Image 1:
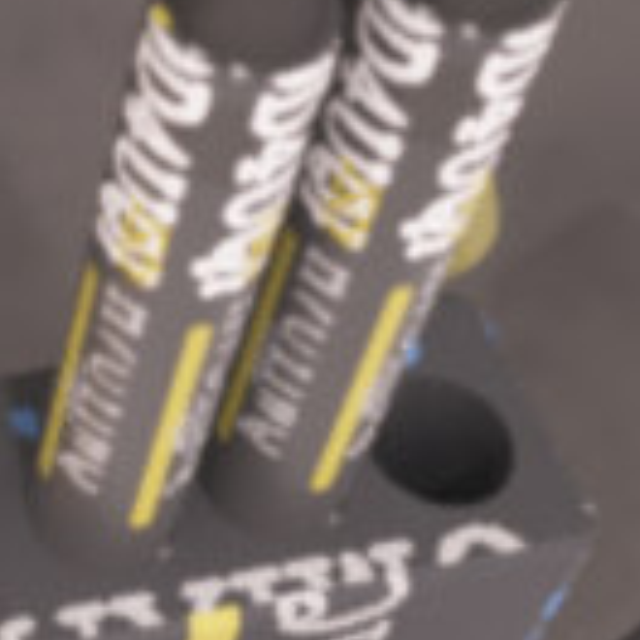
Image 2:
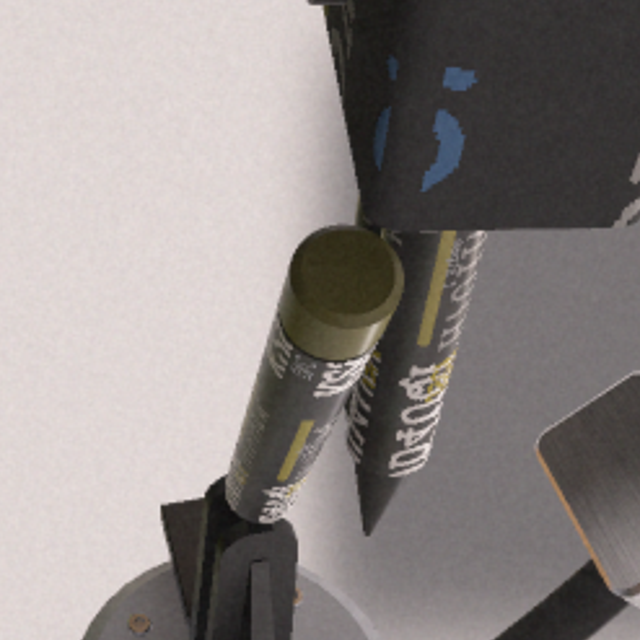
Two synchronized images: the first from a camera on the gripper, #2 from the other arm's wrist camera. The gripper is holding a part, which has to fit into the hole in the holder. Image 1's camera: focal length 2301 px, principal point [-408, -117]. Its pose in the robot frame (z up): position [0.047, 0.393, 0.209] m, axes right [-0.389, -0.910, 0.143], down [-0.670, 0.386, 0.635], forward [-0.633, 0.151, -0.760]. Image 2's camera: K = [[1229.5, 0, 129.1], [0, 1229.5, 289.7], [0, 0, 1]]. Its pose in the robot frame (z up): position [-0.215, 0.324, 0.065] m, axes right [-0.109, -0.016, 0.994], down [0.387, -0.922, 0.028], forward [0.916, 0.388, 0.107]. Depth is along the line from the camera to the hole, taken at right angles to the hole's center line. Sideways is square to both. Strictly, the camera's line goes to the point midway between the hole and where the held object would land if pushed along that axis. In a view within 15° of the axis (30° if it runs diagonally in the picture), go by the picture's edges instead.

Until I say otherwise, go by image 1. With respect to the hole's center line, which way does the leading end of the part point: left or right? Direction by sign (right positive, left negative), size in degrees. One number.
15

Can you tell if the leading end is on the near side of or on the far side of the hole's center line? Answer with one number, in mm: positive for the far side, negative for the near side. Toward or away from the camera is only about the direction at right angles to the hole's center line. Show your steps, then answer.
Image 1: leading end at [423, 223], hole at [438, 440]
Image 2: leading end at [348, 271], hole at [498, 165]
Let g be the gap along the axis, d the offset away from image 1's camera, and s the offset to the right in image 1
s ≈ -7.5 mm
In image 1 it looks 14.6 mm out along the axis: 0.56 g + 0.83 d + 0.03 s = 14.6
In image 2 it looks 12.7 mm out along the axis: 0.78 g + 0.57 d + 0.27 s = 12.7
Solving: g = 11.5 mm, d = 10.1 mm
Final answer: 10.1

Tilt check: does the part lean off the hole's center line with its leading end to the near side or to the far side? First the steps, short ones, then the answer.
Leading end at [423, 223]
10 mm back along its center line: [409, 156]
If it were straight, that would be at [455, 146]
The difference has a component of 22.4 px to the near side
At about 10.16 px/mm, that's 22.4 / 10.16 = 2.2 mm
Its rear end leans asin(2.2 / 10) = 13° that way, so its leading end points to the far side
Final answer: Far side

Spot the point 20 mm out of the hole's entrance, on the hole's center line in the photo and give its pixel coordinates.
[507, 299]

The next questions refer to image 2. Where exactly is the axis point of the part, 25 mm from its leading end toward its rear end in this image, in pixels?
[311, 362]

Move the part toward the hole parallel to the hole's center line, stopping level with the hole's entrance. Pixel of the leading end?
[362, 179]

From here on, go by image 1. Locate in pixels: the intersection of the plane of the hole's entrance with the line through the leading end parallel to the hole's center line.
[389, 305]

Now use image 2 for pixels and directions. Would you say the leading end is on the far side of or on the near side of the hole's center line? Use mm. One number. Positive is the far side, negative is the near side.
-5.1

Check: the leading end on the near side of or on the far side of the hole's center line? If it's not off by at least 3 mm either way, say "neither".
Near side
